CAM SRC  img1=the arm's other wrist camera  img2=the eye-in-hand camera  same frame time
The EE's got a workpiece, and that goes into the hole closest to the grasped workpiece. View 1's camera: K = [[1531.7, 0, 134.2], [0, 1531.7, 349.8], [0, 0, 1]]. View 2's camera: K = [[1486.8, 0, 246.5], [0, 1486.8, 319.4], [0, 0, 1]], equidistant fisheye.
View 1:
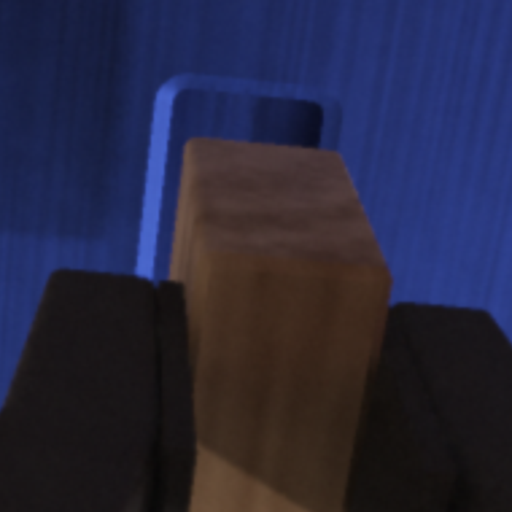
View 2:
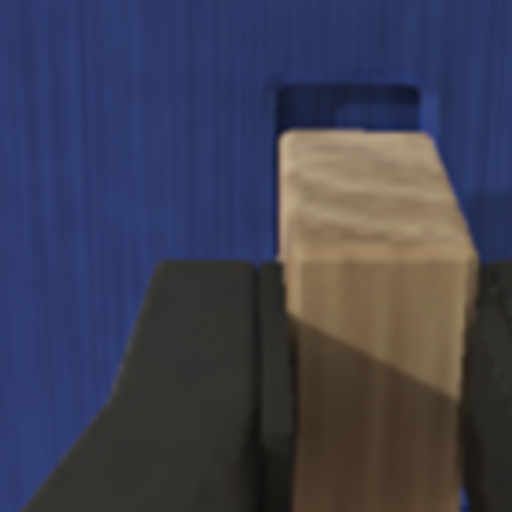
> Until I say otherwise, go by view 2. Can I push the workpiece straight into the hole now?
Yes. It's lined up and straight, so push it straight in.
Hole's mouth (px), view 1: (232, 230)
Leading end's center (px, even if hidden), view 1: (244, 280)
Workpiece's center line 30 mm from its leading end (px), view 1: (268, 411)
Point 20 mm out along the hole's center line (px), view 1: (244, 297)
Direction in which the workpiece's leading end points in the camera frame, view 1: [0.00, -0.41, 0.91]
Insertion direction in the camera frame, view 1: [0.00, -0.40, 0.92]
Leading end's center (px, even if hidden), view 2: (352, 263)
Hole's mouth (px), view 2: (346, 214)
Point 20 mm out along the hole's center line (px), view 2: (358, 280)
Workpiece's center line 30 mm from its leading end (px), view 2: (374, 391)
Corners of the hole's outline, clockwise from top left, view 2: (275, 85), (423, 86), (412, 334), (274, 334)
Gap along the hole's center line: 15.3 mm
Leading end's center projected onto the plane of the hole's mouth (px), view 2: (343, 214)
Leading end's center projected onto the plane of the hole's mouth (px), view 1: (235, 231)

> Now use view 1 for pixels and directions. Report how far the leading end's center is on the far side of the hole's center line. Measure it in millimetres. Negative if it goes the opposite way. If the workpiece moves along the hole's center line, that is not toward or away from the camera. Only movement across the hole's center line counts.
0.1
